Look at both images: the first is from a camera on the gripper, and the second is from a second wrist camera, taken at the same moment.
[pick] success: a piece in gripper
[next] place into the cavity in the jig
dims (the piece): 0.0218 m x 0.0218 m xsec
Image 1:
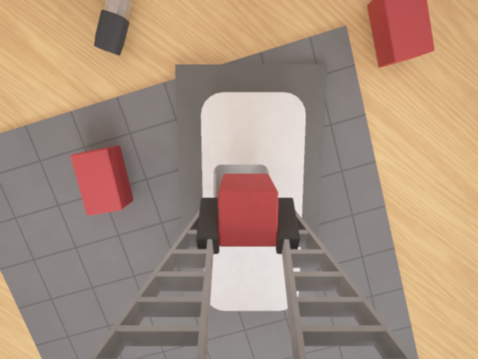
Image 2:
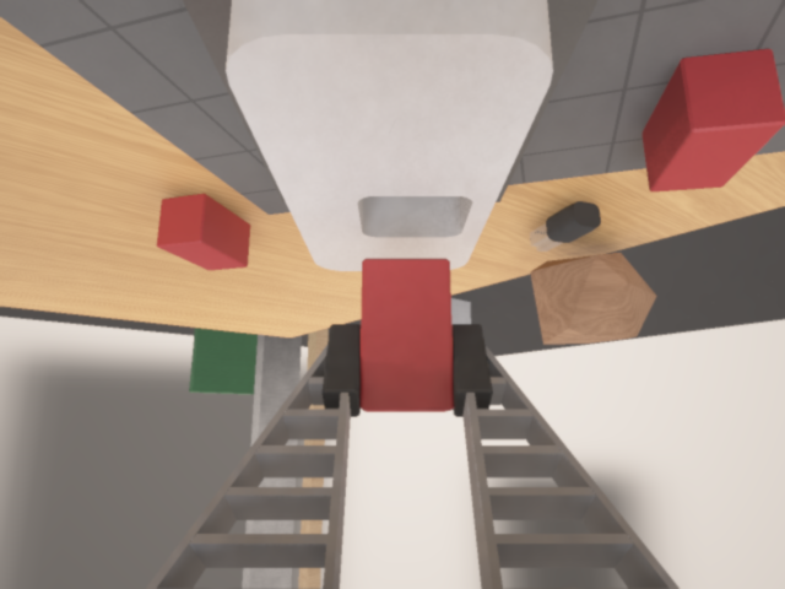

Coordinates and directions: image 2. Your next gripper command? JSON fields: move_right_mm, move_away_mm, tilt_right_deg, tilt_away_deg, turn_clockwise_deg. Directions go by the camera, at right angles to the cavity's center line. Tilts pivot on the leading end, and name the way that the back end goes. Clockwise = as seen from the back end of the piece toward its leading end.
{"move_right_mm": 2.4, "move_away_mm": -1.3, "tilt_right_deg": 0, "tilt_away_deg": 0, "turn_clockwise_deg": 0}
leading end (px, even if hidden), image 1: [246, 195]
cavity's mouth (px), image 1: [240, 191]
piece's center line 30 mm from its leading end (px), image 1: [247, 214]
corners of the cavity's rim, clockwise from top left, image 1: [212, 164], [269, 164], [268, 218], [213, 218]
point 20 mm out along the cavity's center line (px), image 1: [241, 201]
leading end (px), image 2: [405, 270]
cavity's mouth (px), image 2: [413, 218]
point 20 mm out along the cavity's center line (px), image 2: [414, 290]
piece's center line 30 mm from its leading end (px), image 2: [405, 384]
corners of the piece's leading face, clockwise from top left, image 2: [364, 258], [447, 258], [440, 280], [368, 280]
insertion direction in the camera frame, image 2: [0.00, -0.97, 0.24]
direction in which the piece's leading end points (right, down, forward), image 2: [0.00, -0.97, 0.24]
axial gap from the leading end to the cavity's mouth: 14.1 mm
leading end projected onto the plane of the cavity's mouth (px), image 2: [404, 220]
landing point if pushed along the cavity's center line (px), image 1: [245, 189]

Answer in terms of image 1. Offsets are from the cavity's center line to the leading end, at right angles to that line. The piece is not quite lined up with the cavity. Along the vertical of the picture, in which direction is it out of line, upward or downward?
Upward

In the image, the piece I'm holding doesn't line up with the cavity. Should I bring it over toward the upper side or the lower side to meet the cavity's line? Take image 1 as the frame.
lower
